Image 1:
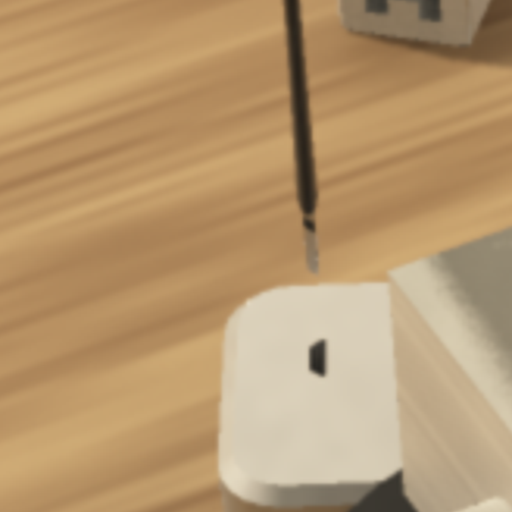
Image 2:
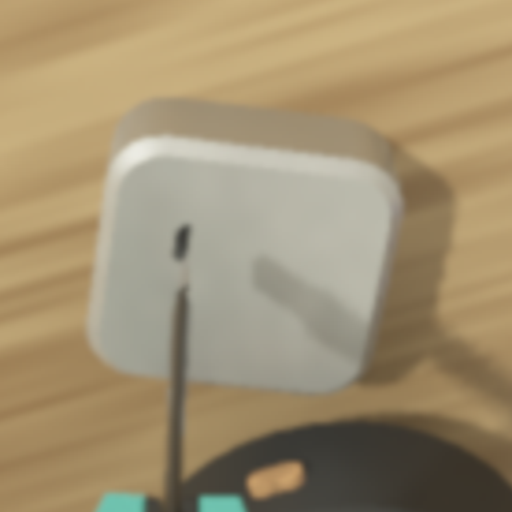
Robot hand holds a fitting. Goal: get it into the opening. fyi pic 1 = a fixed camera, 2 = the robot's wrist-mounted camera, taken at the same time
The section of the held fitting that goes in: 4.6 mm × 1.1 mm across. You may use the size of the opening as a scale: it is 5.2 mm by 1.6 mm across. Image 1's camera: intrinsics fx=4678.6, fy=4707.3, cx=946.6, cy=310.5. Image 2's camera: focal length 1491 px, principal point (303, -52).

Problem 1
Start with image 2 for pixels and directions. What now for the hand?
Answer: Roll the fitting 3.2° clockwise, as seen from its rear end. Shift the fitting 2.5 mm to the far side. Then guide it straight in.
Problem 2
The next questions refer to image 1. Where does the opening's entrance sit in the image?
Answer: (317, 357)
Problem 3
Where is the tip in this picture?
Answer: (312, 259)
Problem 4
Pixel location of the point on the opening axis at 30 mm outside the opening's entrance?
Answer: (294, 104)
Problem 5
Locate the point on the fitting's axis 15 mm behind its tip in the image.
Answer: (302, 131)
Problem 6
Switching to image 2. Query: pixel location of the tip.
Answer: (182, 275)
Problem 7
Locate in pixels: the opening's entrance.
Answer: (181, 243)
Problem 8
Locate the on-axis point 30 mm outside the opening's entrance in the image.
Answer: (169, 427)
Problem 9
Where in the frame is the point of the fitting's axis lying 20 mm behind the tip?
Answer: (176, 401)
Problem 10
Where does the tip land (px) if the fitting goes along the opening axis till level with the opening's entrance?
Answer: (186, 223)
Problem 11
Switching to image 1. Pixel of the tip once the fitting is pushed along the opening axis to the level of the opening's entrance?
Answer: (319, 339)
